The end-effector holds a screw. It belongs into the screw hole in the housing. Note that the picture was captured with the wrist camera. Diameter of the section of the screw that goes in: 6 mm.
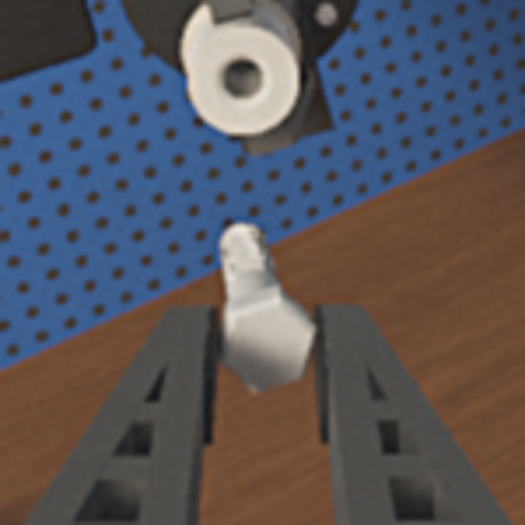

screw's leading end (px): (243, 246)
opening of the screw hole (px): (243, 80)
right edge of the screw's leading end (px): (266, 245)
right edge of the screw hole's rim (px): (265, 80)
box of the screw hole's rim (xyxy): [221, 59, 265, 101]
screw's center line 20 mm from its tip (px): (256, 299)
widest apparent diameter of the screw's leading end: 45 px
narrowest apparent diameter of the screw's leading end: 44 px
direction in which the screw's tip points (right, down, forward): [-0.09, -0.19, 0.98]
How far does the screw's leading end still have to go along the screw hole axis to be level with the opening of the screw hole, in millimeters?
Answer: Hard to tell from nearly end-on: probably 24 to 46 mm. A side view would help.
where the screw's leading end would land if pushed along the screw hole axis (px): (240, 162)
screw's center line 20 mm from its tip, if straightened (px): (246, 305)
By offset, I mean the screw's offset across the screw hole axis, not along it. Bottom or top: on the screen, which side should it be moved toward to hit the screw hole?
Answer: top
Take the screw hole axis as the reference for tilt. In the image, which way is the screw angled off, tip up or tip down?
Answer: Tip down
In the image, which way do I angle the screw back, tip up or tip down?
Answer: Tip up
